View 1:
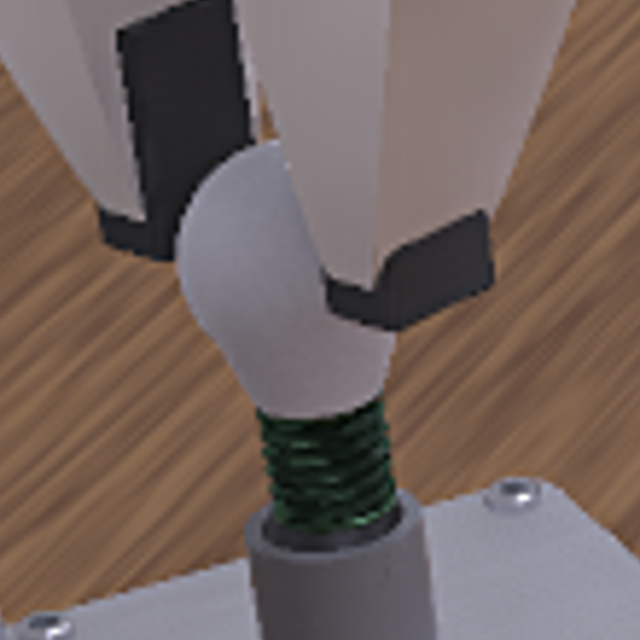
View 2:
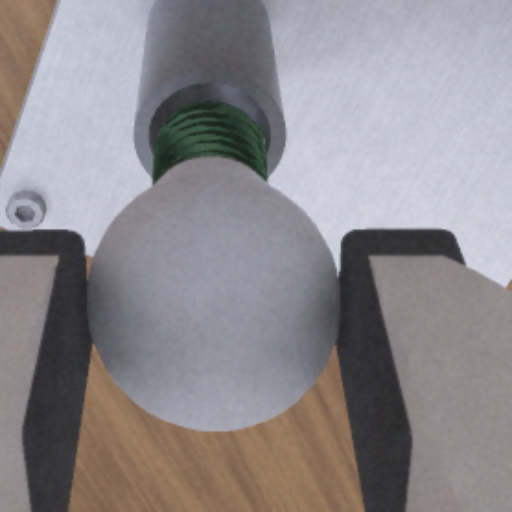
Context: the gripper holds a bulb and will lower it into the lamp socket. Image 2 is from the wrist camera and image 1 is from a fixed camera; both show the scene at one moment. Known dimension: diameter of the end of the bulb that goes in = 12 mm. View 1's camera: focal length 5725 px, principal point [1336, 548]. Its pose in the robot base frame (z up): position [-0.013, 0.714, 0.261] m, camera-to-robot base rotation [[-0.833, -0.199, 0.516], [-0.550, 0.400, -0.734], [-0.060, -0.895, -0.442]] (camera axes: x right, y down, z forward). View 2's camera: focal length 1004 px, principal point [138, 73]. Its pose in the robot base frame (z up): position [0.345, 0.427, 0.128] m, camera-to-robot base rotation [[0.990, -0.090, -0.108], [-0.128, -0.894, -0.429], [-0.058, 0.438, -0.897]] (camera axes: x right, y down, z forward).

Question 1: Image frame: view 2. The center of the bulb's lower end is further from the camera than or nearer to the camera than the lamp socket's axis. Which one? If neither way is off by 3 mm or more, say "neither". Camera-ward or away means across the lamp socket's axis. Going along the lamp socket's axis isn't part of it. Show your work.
View 2: leading end at [209, 146], lamp socket at [209, 137]
View 1: leading end at [336, 508], lamp socket at [332, 521]
Let g be the gap along the axis, d the offset away from view 2's camera, and s the offset to the right in view 2
s ≈ 0.0 mm
In view 2 it looks 1.1 mm out along the axis: 0.49 g + 0.87 d = 1.1
In view 1 it looks 1.1 mm out along the axis: 0.91 g + 0.26 d + 0.33 s = 1.1
Solving: g = 1.0 mm, d = 0.7 mm
Final answer: neither
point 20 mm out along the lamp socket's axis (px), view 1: [302, 325]
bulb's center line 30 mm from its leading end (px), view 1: [290, 210]
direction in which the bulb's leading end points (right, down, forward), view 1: [0.06, 0.90, 0.44]
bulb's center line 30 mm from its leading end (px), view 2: [213, 333]
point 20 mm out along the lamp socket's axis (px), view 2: [210, 245]
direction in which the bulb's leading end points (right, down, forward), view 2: [0.05, -0.44, 0.90]
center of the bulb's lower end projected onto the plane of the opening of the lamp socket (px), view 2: [209, 141]
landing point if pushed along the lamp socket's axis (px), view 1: [337, 519]
